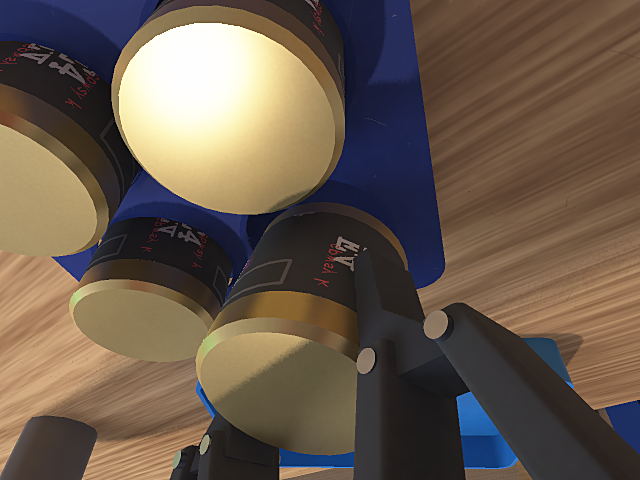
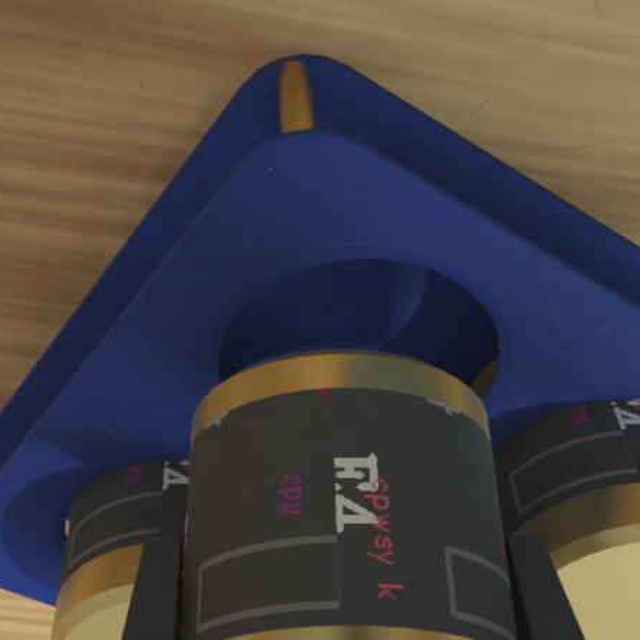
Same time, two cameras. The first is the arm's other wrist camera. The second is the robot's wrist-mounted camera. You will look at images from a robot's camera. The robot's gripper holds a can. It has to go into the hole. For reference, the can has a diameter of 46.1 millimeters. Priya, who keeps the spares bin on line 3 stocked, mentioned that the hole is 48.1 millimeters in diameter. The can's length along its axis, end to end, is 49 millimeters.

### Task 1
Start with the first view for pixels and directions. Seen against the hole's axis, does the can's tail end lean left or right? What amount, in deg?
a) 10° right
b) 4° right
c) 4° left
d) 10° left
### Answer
d
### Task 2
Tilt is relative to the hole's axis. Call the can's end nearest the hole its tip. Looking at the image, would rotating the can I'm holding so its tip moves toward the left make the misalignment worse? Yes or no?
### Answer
No
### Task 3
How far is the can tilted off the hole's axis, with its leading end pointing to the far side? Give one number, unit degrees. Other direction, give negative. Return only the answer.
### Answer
10
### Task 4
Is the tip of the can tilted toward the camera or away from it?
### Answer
away
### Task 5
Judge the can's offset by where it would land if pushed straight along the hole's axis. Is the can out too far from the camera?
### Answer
No
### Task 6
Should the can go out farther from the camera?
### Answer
Yes
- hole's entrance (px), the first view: [317, 237]
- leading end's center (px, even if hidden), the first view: [332, 263]
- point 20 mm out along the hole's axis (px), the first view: [315, 285]
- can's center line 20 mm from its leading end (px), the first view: [319, 308]
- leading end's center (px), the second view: [337, 418]
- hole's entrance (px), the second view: [358, 371]
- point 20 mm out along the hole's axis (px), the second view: [369, 463]
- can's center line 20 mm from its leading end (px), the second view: [342, 540]
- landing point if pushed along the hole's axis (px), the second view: [332, 360]
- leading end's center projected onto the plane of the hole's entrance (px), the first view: [332, 234]
